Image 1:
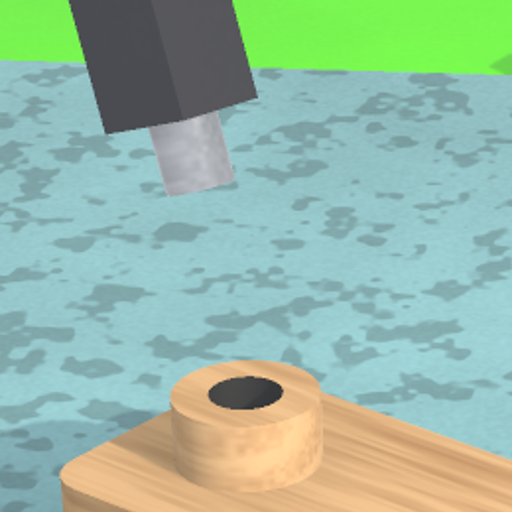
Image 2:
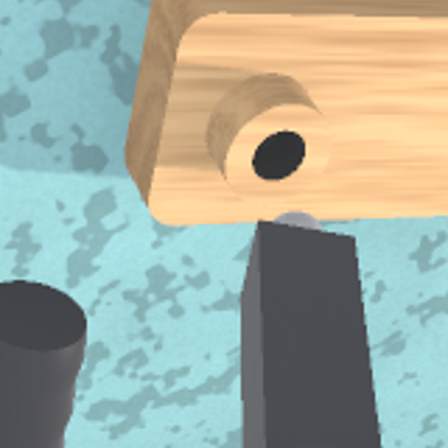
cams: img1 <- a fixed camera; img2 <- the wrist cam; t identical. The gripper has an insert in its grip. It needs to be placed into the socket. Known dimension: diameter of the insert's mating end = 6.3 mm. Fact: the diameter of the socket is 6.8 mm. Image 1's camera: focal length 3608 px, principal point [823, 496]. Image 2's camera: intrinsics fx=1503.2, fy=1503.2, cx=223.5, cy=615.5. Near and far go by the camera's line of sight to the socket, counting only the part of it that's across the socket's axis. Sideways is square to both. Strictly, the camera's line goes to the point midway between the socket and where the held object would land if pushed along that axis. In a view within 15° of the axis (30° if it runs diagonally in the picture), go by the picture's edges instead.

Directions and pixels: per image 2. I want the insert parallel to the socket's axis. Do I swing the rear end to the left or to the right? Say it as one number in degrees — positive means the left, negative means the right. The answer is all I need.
-13
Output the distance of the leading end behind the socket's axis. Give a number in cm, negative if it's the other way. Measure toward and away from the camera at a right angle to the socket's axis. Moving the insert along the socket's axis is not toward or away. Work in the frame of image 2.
-0.52
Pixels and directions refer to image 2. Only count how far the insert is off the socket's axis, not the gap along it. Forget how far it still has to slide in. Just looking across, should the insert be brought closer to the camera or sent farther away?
farther away
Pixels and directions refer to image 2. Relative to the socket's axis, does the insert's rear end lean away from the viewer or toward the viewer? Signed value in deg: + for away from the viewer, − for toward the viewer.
-18
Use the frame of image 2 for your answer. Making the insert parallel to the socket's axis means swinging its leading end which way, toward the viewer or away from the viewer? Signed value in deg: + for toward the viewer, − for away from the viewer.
+18
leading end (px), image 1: [201, 187]
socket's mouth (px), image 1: [245, 393]
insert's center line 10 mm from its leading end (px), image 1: [171, 79]
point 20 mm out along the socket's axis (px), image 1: [234, 191]
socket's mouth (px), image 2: [279, 156]
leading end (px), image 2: [294, 236]
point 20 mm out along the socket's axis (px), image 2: [344, 258]
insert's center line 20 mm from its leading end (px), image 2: [301, 336]
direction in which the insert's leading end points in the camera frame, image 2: [0.00, -0.68, 0.73]
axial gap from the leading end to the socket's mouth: 1.81 cm
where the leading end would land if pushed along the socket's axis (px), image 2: [237, 142]
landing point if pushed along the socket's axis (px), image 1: [212, 368]
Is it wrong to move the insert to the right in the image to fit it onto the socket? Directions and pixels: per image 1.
No
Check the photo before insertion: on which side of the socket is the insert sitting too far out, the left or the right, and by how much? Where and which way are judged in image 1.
The left, 2.9 mm
